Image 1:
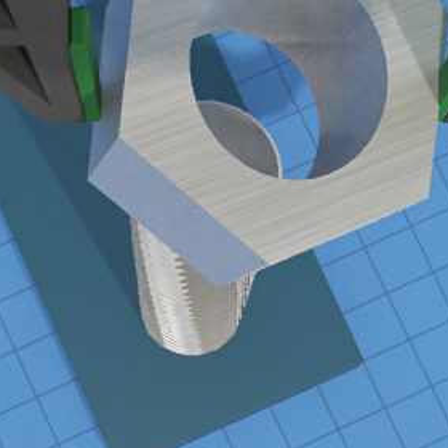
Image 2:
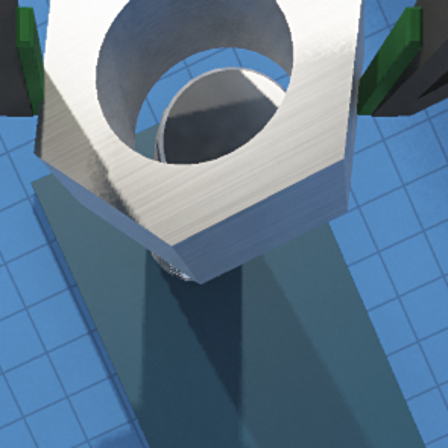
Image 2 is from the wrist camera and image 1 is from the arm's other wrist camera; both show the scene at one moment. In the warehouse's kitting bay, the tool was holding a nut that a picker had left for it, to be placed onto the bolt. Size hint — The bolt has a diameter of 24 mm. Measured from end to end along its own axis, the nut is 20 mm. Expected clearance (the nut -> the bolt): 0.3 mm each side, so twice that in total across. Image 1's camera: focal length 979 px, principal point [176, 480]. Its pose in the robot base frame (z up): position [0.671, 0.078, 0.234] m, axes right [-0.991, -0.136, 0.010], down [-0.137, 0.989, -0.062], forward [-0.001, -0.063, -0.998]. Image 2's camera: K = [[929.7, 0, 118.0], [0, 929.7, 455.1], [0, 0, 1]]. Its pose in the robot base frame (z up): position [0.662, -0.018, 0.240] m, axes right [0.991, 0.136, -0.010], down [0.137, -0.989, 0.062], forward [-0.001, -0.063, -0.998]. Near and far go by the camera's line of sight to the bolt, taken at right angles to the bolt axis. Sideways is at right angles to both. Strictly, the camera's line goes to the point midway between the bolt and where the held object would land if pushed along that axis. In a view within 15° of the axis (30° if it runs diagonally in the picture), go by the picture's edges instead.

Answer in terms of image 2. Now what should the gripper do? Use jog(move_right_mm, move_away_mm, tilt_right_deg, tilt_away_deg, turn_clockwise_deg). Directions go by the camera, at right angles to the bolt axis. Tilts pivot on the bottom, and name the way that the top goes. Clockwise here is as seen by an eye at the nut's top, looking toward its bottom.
jog(2.5, 3.2, 16, -1, 0)
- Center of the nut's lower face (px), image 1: [235, 124]
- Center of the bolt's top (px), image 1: [205, 174]
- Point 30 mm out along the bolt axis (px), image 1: [215, 79]
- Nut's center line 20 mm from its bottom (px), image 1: [290, 73]
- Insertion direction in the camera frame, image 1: [-0.01, 0.06, 1.00]
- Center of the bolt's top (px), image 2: [232, 140]
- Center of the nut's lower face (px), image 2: [217, 131]
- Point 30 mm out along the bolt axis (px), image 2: [259, 74]
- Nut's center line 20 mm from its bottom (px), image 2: [192, 67]
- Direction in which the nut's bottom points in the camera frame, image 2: [0.26, 0.06, 0.96]
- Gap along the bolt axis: 12.7 mm
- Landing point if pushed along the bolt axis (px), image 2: [210, 154]
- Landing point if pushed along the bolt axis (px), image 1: [229, 160]

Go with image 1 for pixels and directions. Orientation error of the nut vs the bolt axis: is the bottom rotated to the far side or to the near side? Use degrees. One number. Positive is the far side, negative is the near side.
5

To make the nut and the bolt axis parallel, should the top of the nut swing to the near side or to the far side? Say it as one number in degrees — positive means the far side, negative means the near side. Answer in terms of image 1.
5

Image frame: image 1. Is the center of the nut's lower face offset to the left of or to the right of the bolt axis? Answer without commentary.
Right

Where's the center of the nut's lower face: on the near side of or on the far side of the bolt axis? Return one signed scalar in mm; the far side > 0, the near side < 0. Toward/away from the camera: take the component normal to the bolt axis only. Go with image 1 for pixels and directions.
2.6

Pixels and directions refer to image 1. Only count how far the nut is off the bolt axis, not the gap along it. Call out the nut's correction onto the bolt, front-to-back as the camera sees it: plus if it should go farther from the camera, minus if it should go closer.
-2.6 mm
